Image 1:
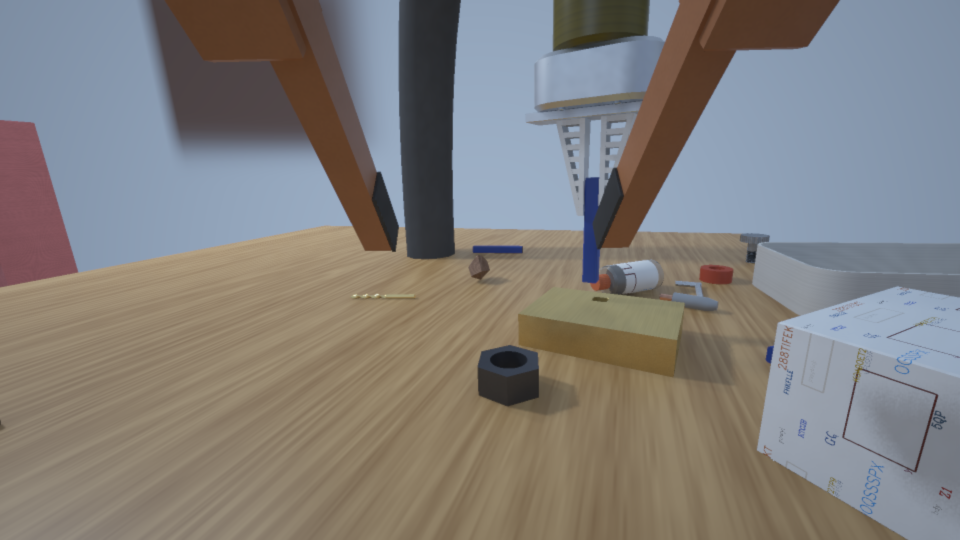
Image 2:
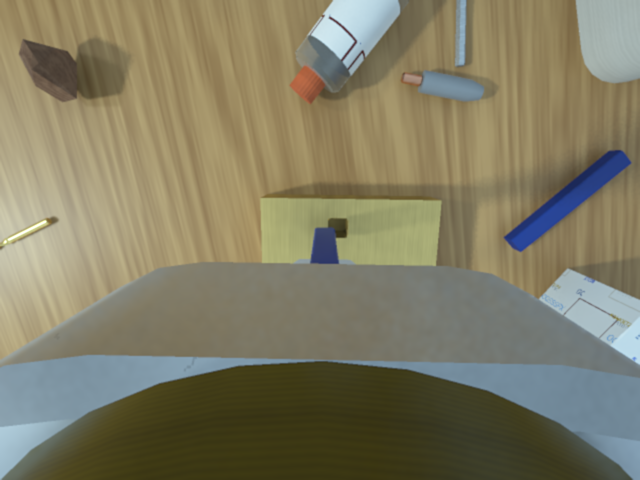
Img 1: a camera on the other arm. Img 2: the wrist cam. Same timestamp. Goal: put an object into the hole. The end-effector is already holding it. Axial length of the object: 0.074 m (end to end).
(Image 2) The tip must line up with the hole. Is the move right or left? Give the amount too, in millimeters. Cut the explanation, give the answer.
7.1 mm right

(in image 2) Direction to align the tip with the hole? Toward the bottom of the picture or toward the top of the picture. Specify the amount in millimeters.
2.1 mm up

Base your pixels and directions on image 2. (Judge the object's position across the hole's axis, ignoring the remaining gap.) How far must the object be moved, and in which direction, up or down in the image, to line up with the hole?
2.1 mm up

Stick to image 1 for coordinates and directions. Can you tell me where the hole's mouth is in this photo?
(600, 299)

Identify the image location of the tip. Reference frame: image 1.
(590, 281)

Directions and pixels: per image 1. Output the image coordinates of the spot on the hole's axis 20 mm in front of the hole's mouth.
(601, 272)

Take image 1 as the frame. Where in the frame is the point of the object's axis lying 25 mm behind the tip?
(591, 247)

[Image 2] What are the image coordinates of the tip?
(324, 237)

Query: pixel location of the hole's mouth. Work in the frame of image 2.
(337, 228)

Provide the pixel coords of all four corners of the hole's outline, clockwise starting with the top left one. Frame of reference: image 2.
(328, 218), (348, 218), (347, 238), (327, 237)

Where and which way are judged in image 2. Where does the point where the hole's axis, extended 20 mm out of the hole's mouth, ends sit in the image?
(339, 235)

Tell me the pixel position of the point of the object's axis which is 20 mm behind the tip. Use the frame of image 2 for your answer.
(324, 247)

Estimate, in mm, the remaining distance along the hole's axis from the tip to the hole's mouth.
13.6 mm

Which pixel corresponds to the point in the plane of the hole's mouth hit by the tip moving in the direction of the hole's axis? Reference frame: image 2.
(324, 232)

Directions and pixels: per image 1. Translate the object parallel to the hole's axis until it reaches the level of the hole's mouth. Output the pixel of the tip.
(589, 298)
